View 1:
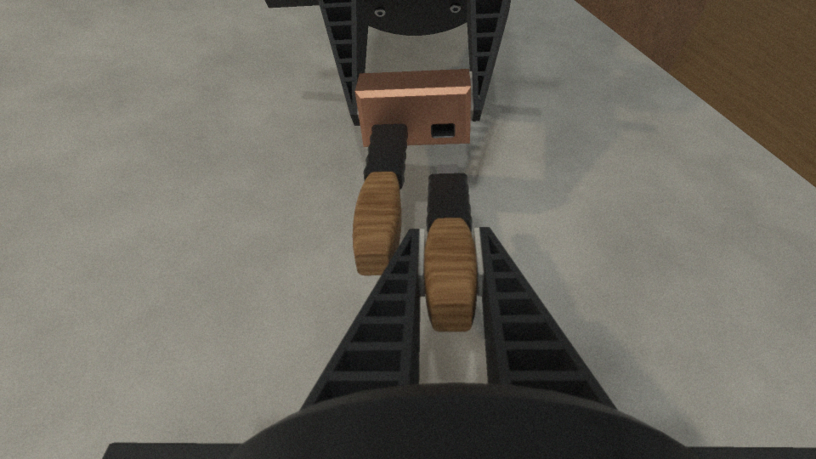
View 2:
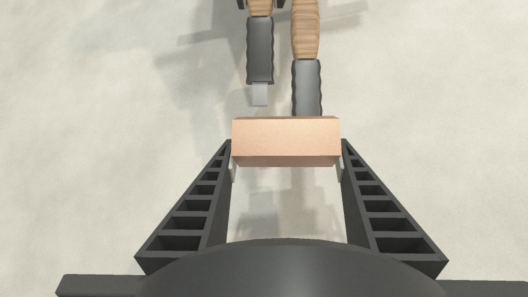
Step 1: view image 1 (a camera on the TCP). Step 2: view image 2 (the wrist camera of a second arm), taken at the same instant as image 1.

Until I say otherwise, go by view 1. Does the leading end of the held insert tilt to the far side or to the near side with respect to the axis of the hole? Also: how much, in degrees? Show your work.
Leading end at (447,169)
50 mm back along its center line: (449,247)
If it were straight, that would be at (450,272)
The difference has a component of 23.0 px to the near side
At about 2.51 px/mm, that's 23.0 / 2.51 = 9.2 mm
Its back end leans asin(9.2 / 50) = 11° that way, so its leading end points to the far side
Final answer: Far side, 11 degrees
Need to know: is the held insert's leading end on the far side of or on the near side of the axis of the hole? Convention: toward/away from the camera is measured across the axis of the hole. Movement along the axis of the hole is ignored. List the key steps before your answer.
View 1: leading end at (447,169), hole at (443,130)
View 2: leading end at (260,106), hole at (261,127)
Let g be the gap along the axis, d the offset away from view 1's camera, and s the offset to the right in view 1
s ≈ 1.3 mm
In view 1 it looks 13.7 mm out along the axis: 0.52 g + 0.86 d - 0.01 s = 13.7
In view 2 it looks 10.1 mm out along the axis: 0.95 g - 0.3 d - 0.02 s = 10.1
Solving: g = 13.2 mm, d = 8.0 mm
Final answer: Far side
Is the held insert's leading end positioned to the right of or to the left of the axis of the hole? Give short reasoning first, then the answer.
Leading end at (447,169), hole at (443,130)
Gap along the axis ≈ 13.2 mm
Pushed straight in, it lands at (446,149)
Its miss has a component of 3.4 px right
Scale that way ≈ 2.68 px/mm
Offset = 3.4 / 2.68 = 1.3 mm
Final answer: Right
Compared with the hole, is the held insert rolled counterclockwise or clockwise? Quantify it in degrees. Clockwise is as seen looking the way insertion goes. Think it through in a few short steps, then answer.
Across its leading end, its midline runs from (437,169) to (457,169)
Matched to the hole, that would run from (437,169) to (457,169)
So it's rolled about 0°
Final answer: 0 degrees
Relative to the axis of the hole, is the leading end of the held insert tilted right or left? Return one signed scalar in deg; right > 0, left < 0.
0
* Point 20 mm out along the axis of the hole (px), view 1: (443,161)
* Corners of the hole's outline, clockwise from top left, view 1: (431,125), (454,124), (454,136), (432,137)
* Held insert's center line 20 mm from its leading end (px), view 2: (260,64)
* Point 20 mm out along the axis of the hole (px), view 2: (261,85)
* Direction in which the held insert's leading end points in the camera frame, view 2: [0.00, 1.00, -0.06]
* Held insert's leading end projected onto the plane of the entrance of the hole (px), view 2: (259,133)
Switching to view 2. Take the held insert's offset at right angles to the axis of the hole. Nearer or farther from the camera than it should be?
farther
